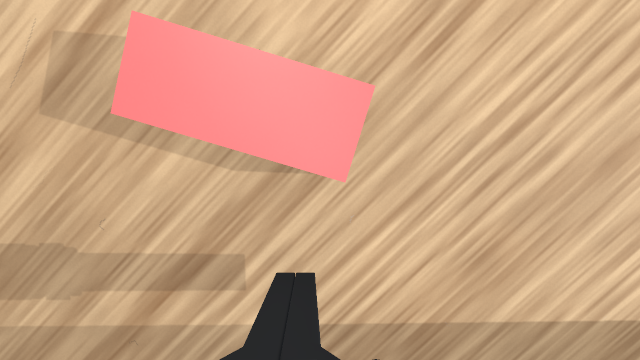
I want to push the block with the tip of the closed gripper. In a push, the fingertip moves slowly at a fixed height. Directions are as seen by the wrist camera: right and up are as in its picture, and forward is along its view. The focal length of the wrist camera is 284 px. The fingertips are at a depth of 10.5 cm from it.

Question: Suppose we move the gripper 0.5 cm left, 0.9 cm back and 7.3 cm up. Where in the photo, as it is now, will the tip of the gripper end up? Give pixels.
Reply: (280, 88)

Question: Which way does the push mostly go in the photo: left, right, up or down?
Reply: up

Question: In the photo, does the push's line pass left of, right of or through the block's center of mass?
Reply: Right of it

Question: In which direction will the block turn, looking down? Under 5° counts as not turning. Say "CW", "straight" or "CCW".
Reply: CCW
